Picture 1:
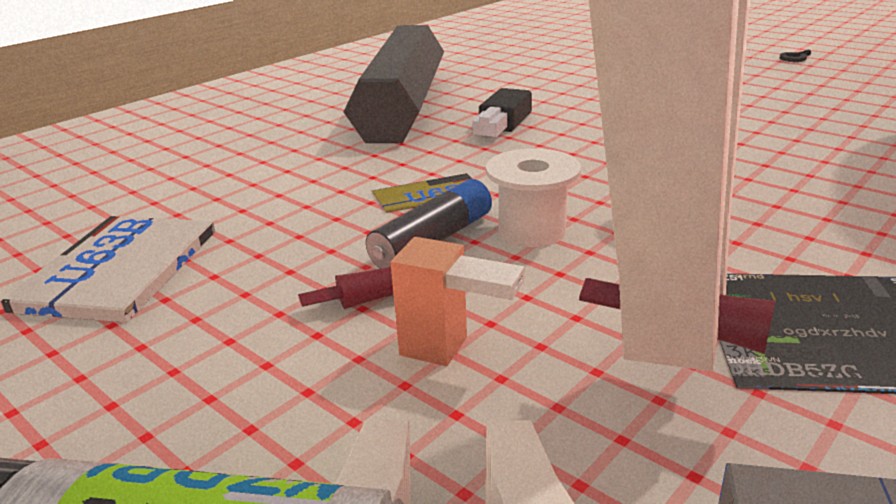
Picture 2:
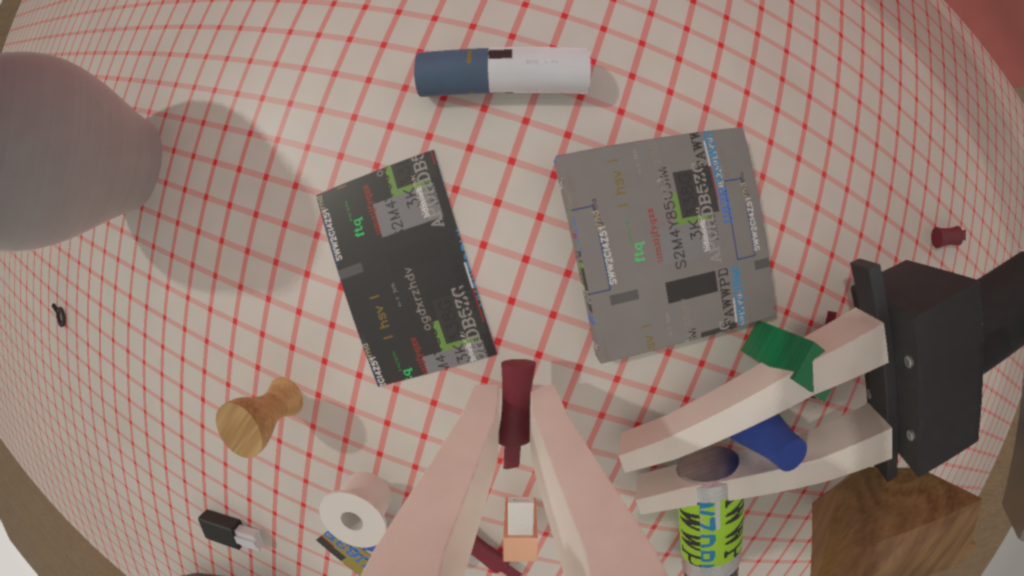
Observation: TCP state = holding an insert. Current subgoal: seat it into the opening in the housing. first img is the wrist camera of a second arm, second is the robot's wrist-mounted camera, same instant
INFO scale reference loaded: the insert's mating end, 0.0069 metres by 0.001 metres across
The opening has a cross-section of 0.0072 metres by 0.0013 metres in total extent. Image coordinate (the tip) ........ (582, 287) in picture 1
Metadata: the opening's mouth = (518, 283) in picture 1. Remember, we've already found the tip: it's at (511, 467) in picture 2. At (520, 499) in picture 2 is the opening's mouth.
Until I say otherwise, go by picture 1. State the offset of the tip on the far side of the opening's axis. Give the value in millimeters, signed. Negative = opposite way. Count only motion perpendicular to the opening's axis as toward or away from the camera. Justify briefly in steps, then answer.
Picture 1: tip at (582, 287), opening at (518, 283)
Picture 2: tip at (511, 467), opening at (520, 499)
Let g be the gap along the axis, d the offset away from picture 1's camera, and s the offset downward in picture 1
s ≈ -1.6 mm
In picture 1 it looks 15.4 mm out along the axis: 0.96 g + 0.27 d = 15.4
In picture 2 it looks -3.5 mm across the axis (right is positive): -0.84 d + 0.54 s = -3.5
Solving: g = 15.2 mm, d = 3.1 mm
Final answer: 3.1
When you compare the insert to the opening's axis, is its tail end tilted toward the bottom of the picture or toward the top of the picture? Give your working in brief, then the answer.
Tip at (582, 287)
30 mm back along its center line: (711, 315)
If it were straight, that would be at (712, 311)
The difference has a component of 4.0 px toward the bottom of the picture
At about 4.43 px/mm, that's 4.0 / 4.43 = 0.9 mm
Its tail end leans asin(0.9 / 30) = 2° that way, so its tip points toward the top of the picture
Final answer: down
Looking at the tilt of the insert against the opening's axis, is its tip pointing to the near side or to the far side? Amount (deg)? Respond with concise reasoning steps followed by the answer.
If it were straight, the insert would be seen about 79° from end-on
It's seen about 77° from end-on
Its tail end leans 79 - 77 = 2° to the near side, so its tip points to the far side
Final answer: 2° to the far side
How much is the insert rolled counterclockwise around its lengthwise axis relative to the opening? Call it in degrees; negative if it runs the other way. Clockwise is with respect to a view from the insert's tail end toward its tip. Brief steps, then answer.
Across its tip, its midline runs from (578, 299) to (586, 276)
Matched to the opening, that would run from (578, 294) to (586, 281)
So it's rolled about 26° counterclockwise
Final answer: 26
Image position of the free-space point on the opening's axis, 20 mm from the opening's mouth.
(599, 297)
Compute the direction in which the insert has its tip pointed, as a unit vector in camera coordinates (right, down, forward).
[-0.89, -0.18, 0.41]
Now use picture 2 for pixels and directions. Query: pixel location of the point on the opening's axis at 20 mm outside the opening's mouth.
(521, 457)
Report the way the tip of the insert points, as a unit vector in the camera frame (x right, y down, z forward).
[-0.06, 0.99, 0.13]
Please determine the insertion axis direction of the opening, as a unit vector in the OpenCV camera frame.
[0.00, 0.99, 0.13]
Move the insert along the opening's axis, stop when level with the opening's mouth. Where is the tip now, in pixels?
(511, 499)
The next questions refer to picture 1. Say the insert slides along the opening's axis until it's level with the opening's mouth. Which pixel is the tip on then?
(522, 277)
